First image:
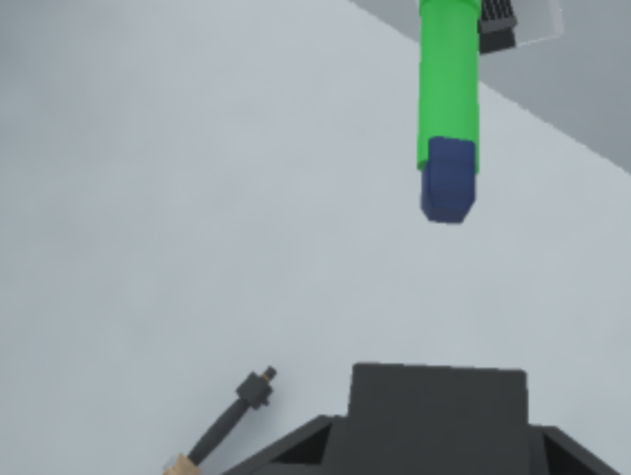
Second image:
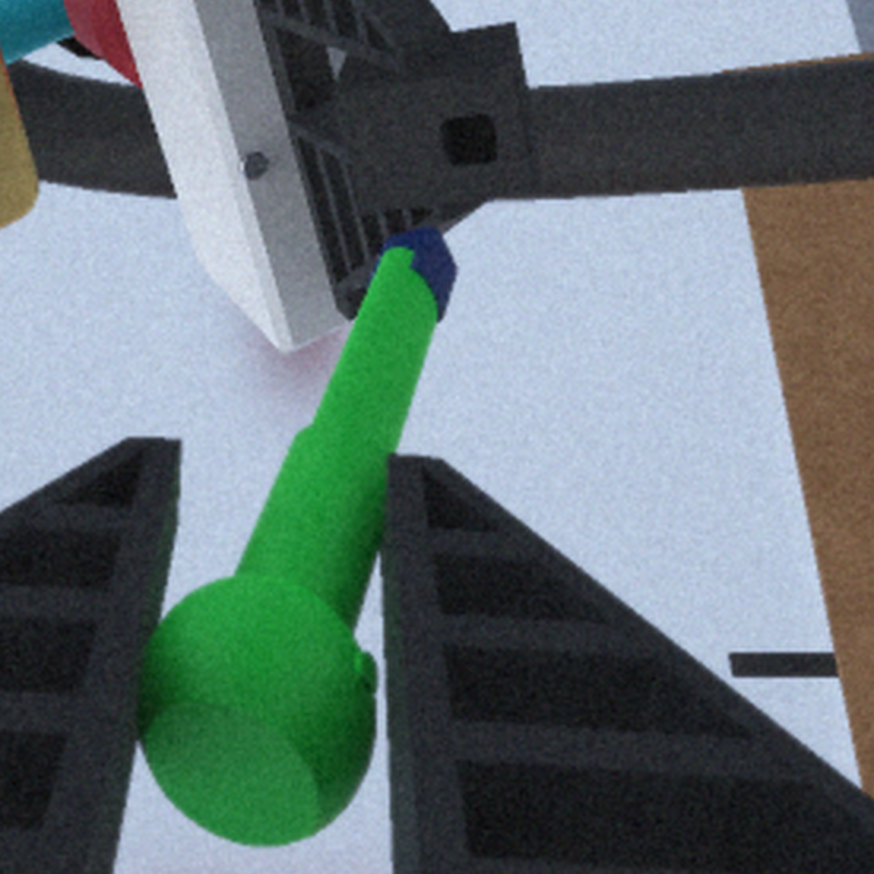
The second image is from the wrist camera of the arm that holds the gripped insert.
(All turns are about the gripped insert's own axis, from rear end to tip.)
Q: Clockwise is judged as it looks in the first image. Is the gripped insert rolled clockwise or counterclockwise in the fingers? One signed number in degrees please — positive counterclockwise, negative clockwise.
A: -30

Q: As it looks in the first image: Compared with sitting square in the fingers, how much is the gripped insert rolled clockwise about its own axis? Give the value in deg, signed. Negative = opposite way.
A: 30
